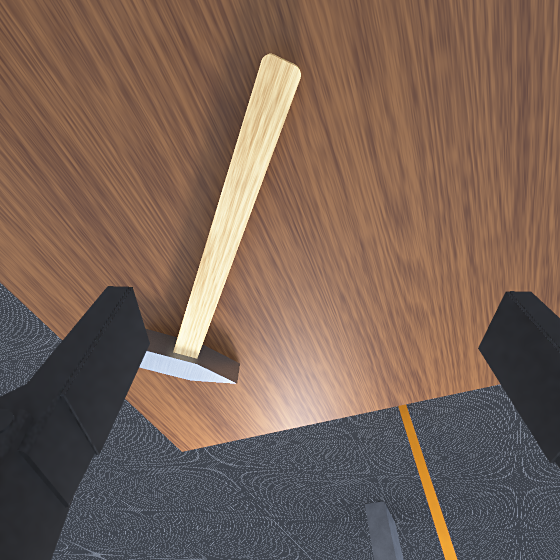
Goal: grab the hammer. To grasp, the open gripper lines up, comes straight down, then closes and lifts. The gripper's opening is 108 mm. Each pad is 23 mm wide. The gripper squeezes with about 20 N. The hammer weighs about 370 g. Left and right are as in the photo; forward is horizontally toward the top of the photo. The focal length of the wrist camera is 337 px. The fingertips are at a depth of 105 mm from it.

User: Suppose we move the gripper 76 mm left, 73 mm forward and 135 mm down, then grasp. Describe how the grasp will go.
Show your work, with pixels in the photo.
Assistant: Open fingertips: (54, 36) and (262, 37)
Their height above the table: 7 mm
Way in: a finger hits the hammer at (263, 57).
Answer: A finger hits the hammer on the way in.

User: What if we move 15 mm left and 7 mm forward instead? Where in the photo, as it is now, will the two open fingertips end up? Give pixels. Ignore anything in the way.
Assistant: (88, 299) and (449, 303)

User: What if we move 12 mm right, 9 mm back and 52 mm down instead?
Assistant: (213, 256) and (453, 259)

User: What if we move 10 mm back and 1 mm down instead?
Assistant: (150, 337) and (477, 342)

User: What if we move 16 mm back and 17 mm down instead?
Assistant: (167, 319) and (453, 323)

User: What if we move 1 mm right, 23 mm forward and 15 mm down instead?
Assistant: (145, 228) and (495, 232)

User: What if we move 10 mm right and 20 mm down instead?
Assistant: (190, 280) and (492, 284)

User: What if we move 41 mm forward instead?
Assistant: (102, 188) and (552, 192)
